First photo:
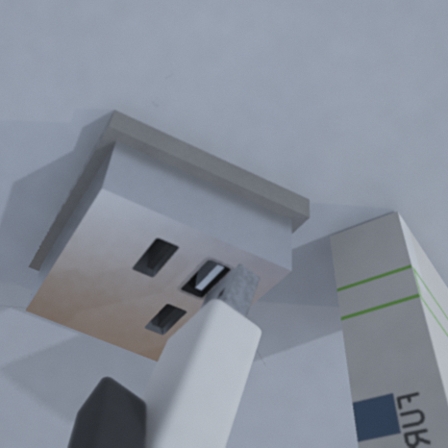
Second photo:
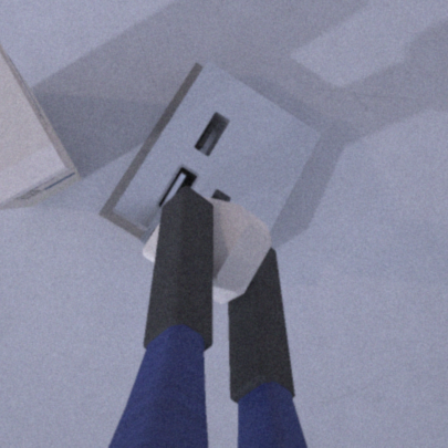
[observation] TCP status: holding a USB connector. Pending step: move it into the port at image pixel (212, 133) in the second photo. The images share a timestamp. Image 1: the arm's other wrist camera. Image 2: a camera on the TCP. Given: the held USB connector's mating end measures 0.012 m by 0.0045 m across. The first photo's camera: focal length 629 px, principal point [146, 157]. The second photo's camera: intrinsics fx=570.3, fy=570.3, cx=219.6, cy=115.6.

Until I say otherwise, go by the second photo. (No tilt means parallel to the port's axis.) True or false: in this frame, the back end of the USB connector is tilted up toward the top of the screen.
False
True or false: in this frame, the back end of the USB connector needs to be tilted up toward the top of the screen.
True
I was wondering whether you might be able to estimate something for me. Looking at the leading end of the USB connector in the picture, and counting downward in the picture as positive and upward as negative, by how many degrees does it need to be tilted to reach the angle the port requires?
+9°
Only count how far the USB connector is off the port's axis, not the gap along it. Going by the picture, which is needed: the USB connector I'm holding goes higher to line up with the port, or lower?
higher
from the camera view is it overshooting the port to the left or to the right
to the left
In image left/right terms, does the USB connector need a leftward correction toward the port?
No
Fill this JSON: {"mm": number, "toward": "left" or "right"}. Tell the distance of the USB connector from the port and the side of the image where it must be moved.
{"mm": 15.7, "toward": "right"}
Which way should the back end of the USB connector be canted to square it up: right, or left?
It should be canted left.
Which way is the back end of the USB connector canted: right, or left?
It's canted right.
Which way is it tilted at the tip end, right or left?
left
